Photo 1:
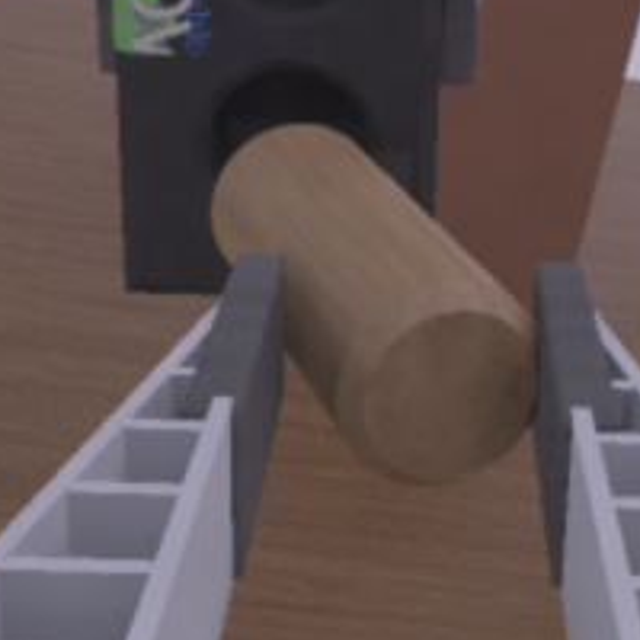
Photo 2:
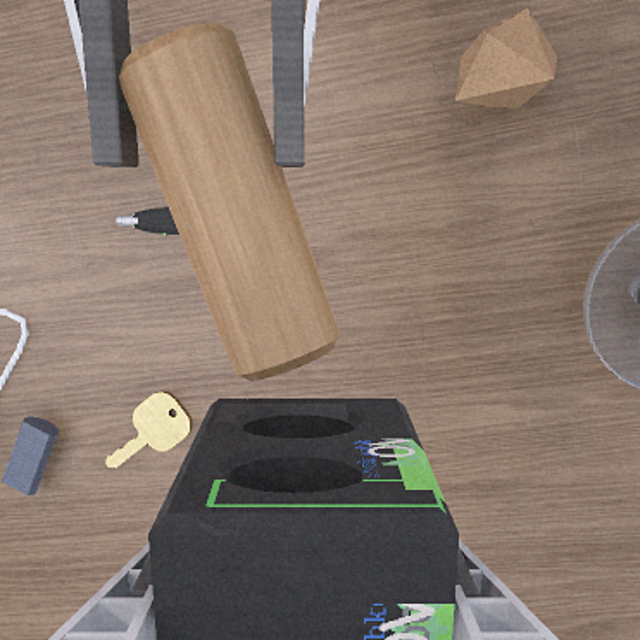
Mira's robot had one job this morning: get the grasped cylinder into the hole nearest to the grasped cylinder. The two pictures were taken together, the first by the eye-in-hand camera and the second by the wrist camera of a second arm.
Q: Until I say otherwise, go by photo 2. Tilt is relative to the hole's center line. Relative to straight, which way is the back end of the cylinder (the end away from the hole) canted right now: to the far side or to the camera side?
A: Far side
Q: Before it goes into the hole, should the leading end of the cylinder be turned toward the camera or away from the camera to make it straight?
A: away
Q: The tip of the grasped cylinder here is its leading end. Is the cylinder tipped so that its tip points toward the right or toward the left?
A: Its tip points toward the right.
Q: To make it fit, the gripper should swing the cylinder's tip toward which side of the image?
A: Left
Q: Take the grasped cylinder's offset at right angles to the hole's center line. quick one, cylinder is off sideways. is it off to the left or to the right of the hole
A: to the left
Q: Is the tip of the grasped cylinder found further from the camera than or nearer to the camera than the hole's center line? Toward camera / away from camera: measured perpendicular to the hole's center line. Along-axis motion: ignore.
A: further
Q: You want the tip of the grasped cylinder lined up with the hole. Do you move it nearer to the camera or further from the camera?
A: nearer
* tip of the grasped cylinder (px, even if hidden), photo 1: (291,201)
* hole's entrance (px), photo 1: (288,153)
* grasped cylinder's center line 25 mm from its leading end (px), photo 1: (350,273)
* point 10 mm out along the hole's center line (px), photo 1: (281,175)
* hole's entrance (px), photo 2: (298,420)
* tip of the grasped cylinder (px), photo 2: (291,363)
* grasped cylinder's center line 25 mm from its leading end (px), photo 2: (242,233)
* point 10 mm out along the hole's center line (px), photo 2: (297,368)
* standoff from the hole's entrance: 10 mm
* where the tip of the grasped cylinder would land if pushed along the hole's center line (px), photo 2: (291,416)
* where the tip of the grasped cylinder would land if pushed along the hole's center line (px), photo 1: (298,178)
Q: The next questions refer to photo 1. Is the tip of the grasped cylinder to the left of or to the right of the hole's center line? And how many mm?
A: 2 mm right
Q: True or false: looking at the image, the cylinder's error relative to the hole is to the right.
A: True
